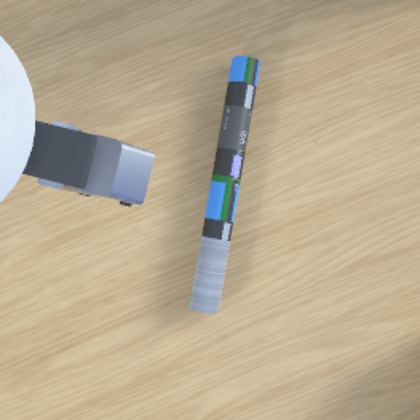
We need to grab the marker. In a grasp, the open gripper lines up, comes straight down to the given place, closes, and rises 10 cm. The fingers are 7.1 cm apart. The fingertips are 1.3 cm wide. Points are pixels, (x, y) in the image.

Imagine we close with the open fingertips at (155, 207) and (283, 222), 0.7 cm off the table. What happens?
It's held firmly, and lifts cleanly.
